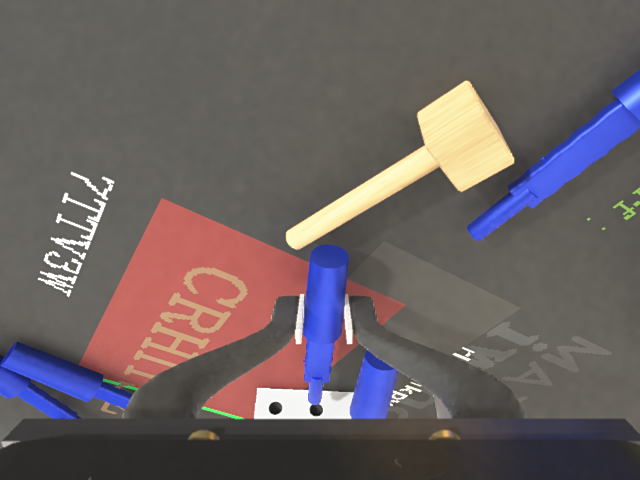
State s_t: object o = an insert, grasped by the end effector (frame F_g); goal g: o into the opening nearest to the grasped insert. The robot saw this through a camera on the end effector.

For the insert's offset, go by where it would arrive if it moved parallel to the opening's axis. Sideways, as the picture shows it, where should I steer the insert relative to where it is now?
Further right
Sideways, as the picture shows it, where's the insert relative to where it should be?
Too far left
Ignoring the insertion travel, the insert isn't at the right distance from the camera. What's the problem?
It's too close to the camera.
